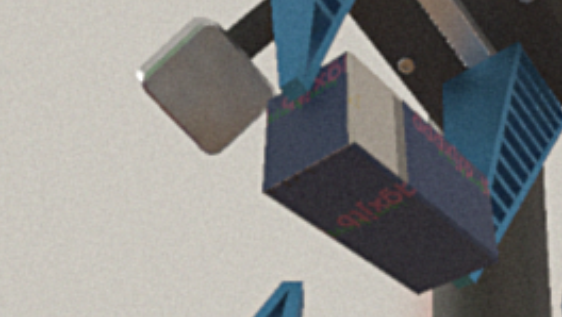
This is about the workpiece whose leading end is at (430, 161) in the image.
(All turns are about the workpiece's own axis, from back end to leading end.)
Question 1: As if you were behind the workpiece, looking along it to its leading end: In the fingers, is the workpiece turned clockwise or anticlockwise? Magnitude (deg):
Clockwise, 17 deg
